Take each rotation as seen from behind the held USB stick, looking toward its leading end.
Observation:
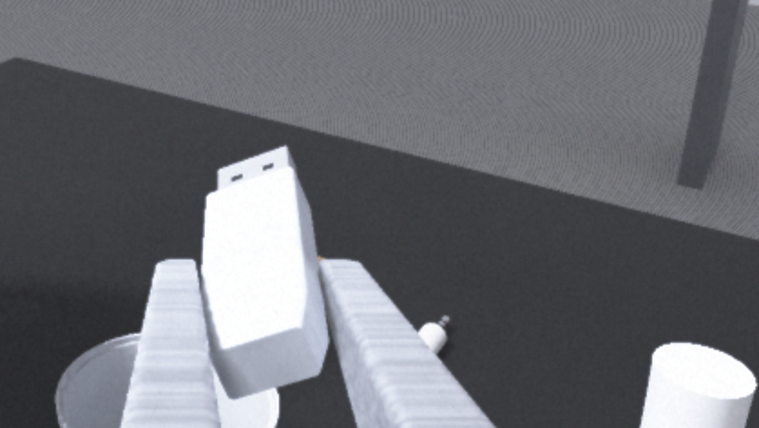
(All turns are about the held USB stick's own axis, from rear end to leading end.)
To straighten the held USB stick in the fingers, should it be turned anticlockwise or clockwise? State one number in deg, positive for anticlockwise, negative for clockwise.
-24.1
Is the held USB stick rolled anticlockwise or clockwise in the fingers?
Anticlockwise
